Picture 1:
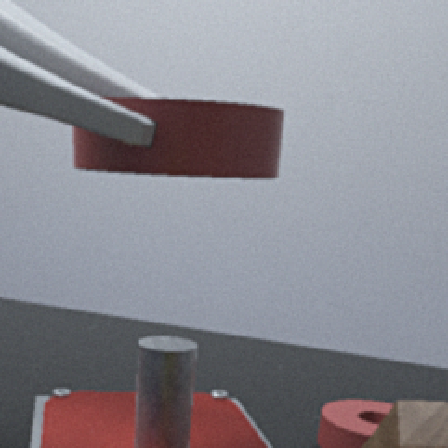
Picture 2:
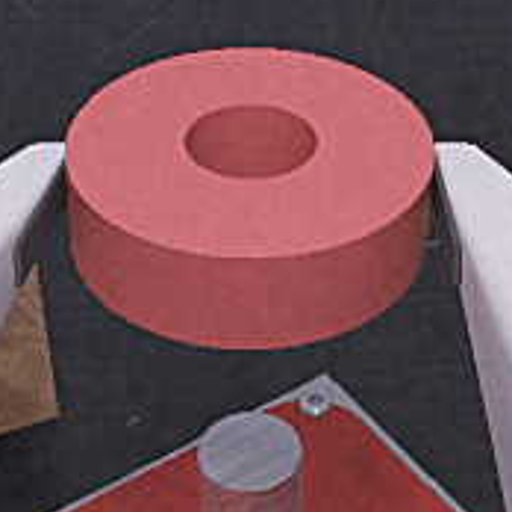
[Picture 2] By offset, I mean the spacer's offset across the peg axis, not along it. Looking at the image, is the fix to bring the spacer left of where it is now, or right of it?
The fix is to bring it left.
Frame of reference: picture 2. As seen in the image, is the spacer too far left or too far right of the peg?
Too far right
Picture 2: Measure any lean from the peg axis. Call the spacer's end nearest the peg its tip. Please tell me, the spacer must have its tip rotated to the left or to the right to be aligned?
To the right.
